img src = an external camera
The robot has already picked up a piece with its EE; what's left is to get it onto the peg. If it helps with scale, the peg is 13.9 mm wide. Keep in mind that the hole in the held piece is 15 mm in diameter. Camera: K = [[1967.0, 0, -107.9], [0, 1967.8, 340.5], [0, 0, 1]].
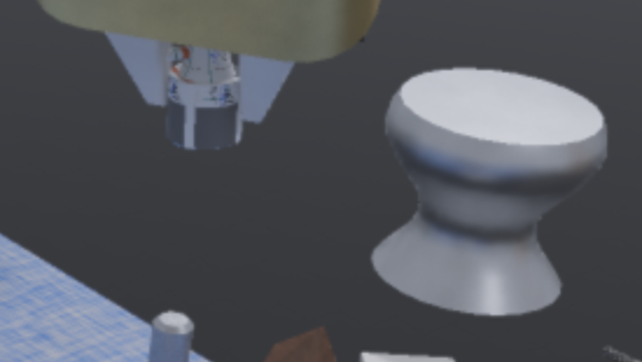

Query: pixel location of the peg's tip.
(173, 319)

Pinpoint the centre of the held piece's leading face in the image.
(203, 136)

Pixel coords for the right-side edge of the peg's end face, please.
(188, 321)

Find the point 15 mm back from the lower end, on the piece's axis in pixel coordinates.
(205, 92)

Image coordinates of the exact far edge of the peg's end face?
(174, 312)

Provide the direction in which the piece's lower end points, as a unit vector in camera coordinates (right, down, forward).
[0.03, 0.89, 0.45]

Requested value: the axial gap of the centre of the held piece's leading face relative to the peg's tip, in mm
67.7

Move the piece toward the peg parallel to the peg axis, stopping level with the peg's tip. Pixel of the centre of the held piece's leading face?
(179, 320)

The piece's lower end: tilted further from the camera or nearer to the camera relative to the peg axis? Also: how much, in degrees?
1° nearer

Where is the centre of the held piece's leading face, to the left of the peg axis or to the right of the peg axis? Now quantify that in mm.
1.8 mm right

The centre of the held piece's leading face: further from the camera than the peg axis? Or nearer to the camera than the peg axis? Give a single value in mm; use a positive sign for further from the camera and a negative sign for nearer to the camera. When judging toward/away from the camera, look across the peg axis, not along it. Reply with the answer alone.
-0.8

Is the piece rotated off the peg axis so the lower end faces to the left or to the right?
right

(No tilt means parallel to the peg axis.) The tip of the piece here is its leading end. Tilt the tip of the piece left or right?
Left

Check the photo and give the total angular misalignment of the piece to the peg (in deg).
5
